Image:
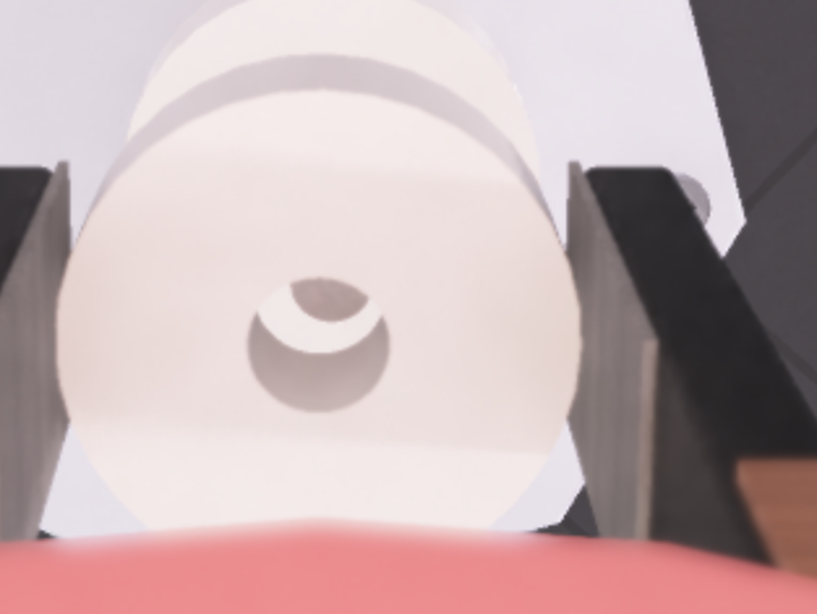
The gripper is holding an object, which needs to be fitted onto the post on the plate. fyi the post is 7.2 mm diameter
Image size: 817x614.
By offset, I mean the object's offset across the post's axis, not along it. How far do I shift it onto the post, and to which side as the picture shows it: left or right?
1 mm to the right
